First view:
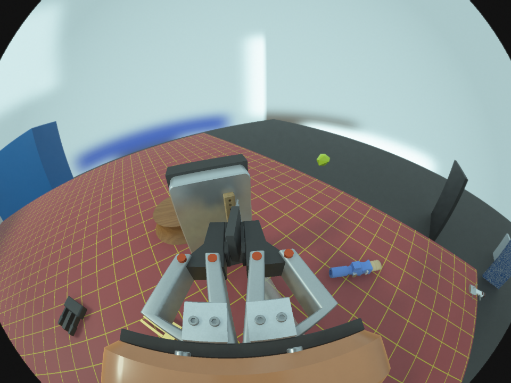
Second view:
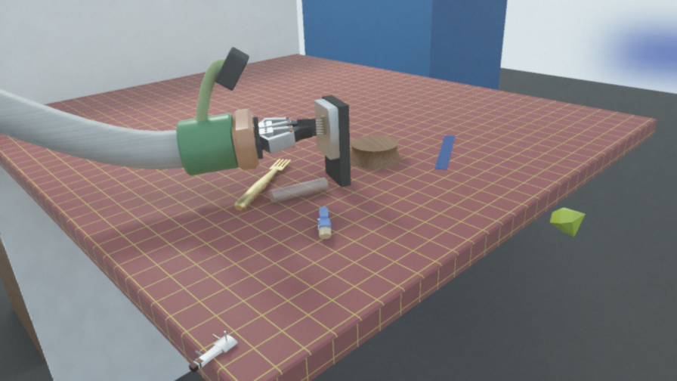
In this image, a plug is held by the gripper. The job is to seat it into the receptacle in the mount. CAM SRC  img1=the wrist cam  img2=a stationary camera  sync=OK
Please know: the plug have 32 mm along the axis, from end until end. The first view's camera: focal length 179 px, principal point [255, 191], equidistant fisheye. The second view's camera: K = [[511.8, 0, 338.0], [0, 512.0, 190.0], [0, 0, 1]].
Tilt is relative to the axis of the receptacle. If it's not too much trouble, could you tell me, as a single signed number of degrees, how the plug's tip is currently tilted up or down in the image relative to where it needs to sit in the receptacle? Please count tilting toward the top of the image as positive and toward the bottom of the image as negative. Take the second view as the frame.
-7°
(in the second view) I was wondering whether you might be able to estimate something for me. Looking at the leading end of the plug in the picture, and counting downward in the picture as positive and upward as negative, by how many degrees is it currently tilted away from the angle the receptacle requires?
+7°
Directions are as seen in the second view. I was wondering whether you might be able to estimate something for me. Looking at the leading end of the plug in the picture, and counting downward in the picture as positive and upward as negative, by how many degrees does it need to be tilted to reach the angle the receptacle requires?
-7°
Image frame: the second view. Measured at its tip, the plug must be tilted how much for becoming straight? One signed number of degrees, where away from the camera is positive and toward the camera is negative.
+20°
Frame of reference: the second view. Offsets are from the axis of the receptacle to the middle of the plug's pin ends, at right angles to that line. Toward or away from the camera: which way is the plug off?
Toward the camera
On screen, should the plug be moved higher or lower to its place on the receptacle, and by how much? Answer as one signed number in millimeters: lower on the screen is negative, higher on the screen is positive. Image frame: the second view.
+2.1 mm
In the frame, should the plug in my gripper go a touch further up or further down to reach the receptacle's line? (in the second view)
up
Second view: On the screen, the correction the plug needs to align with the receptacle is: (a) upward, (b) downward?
(a) upward
